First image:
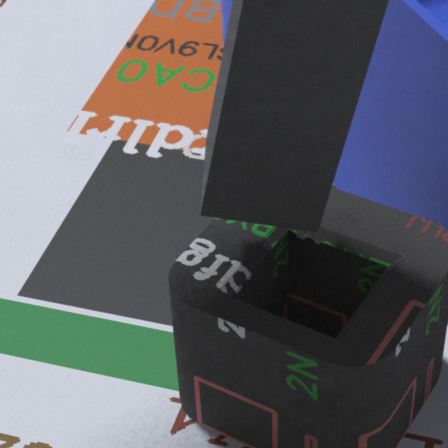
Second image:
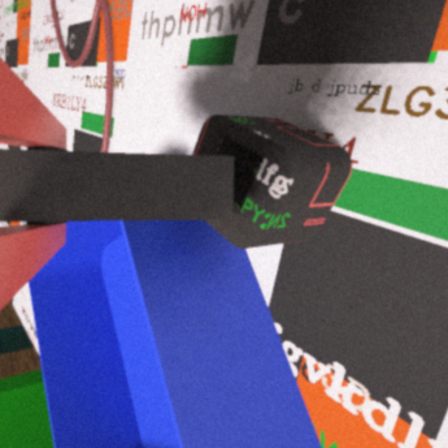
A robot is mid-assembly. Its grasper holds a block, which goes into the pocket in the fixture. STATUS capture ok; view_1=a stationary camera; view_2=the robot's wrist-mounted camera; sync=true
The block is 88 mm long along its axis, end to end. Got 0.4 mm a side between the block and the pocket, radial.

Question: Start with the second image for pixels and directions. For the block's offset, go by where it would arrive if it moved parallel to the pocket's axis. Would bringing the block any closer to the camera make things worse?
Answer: Yes
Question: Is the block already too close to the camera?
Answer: Yes
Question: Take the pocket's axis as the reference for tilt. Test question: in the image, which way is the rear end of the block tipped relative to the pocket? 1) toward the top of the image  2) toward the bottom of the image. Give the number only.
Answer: 1
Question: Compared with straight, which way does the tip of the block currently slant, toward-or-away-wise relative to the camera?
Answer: Toward the camera
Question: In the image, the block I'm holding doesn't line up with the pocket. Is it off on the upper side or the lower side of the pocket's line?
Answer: lower
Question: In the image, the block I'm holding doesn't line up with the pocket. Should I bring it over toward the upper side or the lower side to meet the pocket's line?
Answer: upper
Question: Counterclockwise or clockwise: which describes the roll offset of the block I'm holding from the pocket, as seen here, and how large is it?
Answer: Counterclockwise, 29°.
